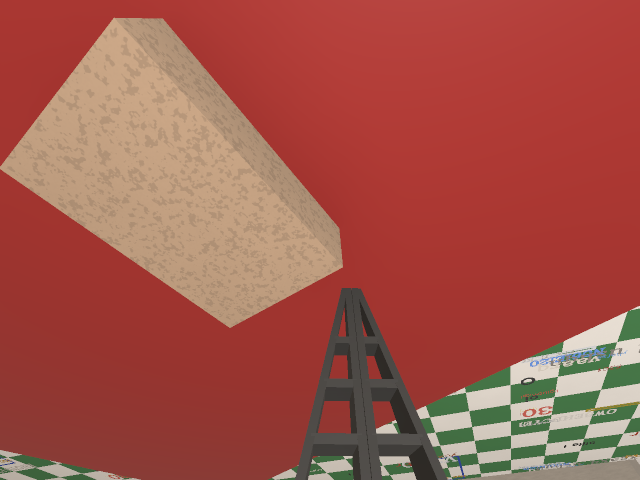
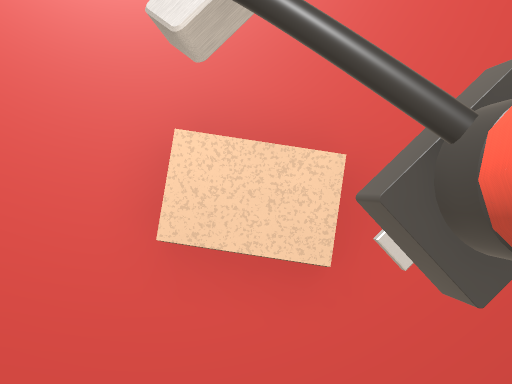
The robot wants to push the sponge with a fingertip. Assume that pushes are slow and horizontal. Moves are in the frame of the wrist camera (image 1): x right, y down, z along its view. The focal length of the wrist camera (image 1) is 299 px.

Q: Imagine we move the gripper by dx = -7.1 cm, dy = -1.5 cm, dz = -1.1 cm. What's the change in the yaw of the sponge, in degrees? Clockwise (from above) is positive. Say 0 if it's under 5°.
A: 31

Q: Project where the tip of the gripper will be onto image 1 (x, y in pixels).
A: (195, 263)

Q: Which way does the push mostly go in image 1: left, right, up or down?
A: left

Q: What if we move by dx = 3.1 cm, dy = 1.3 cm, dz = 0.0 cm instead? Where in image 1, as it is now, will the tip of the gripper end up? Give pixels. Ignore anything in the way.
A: (414, 319)

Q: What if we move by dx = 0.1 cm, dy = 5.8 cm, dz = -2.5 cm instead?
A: (360, 446)

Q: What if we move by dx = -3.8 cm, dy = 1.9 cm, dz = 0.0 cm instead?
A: (271, 330)
